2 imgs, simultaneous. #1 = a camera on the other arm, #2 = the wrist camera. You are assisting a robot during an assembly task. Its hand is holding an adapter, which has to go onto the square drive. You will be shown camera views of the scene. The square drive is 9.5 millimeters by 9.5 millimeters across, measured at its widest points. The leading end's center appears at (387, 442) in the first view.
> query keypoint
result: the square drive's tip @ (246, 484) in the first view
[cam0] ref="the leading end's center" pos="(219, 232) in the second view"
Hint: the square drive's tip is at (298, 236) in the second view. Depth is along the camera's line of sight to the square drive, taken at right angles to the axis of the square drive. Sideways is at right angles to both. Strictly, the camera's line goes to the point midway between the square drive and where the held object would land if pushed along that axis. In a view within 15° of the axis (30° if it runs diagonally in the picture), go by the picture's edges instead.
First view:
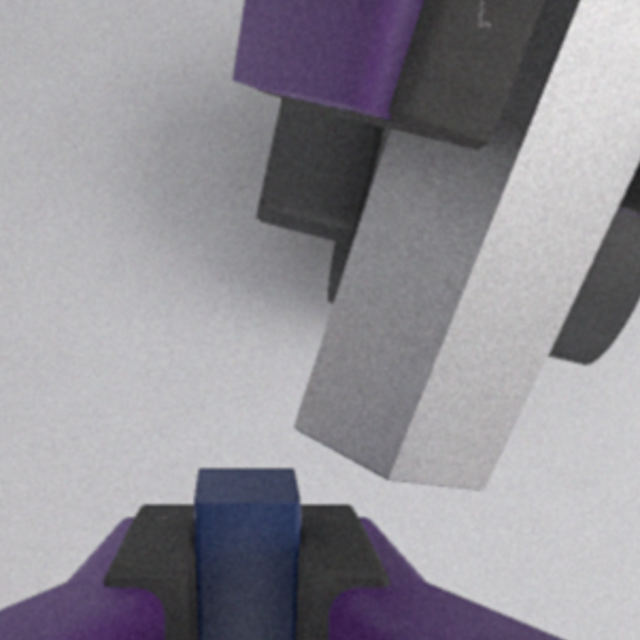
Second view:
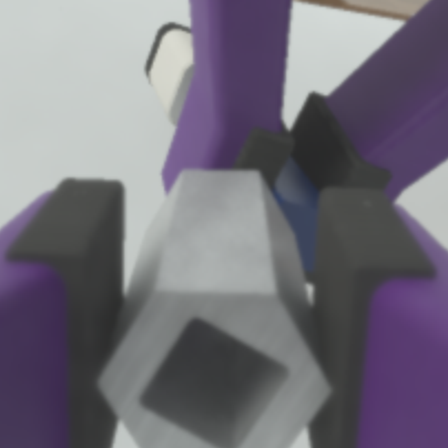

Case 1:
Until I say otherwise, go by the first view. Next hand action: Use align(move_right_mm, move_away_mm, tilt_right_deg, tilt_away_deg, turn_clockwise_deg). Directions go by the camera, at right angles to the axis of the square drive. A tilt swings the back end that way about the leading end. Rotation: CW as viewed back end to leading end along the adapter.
align(-12.8, -2.4, -16, 2, -10)
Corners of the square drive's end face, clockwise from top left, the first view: (198, 467), (294, 467), (301, 503), (193, 503)
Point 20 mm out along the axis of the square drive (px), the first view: (247, 256)
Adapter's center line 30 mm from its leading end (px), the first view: (529, 81)
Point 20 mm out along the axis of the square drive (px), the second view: (348, 311)
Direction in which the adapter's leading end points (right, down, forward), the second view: [0.04, -0.27, 0.96]
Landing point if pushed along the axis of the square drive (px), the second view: (214, 220)
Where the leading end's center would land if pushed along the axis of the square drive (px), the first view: (384, 480)

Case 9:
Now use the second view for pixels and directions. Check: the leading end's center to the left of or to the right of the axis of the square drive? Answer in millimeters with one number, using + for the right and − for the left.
-9

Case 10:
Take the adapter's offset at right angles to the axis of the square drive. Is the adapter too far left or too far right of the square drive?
left
